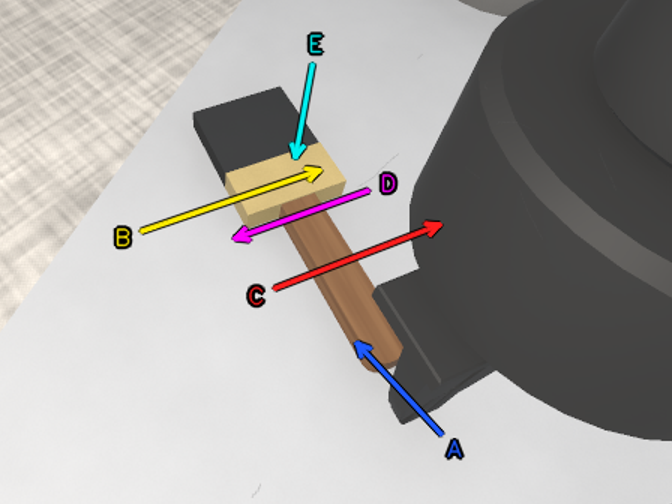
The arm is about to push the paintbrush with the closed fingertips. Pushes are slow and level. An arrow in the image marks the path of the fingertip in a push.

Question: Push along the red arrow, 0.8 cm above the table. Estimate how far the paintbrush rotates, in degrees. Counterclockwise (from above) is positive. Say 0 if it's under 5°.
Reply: 46

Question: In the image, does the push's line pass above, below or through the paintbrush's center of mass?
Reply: Below it

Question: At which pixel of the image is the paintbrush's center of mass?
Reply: (287, 190)

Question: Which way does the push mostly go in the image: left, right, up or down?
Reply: right

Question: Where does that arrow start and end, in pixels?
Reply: From (275, 288) to (439, 224)
